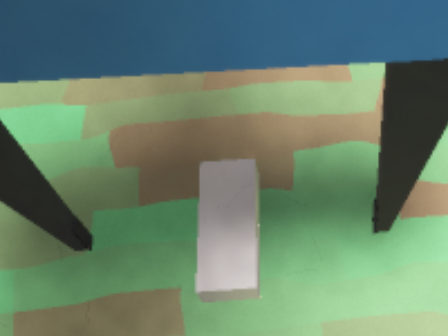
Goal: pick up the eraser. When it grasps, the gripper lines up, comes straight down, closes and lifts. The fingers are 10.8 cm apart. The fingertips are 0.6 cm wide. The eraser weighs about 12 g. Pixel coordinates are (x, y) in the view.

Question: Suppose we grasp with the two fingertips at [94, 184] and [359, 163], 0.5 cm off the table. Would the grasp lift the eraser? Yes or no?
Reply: Yes
